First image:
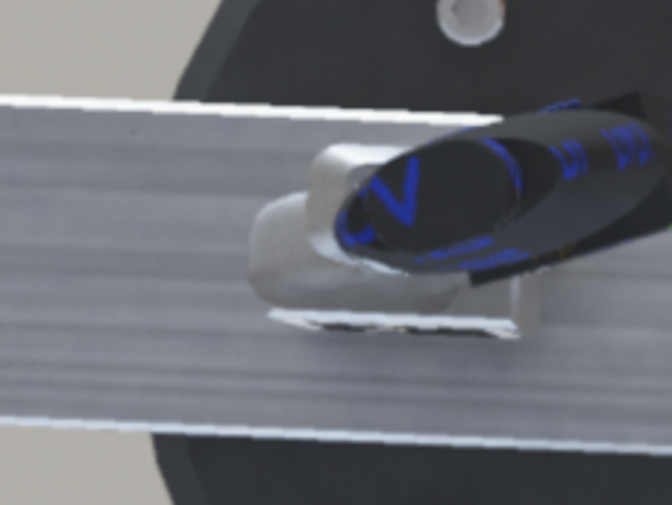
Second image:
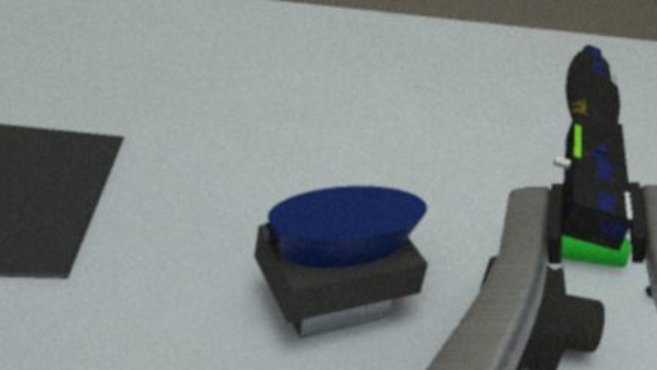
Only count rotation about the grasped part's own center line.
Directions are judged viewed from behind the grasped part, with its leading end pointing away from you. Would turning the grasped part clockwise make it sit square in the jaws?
no
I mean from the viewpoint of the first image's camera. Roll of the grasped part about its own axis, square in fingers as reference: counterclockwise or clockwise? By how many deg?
counterclockwise, 20°
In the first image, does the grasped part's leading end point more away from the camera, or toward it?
toward
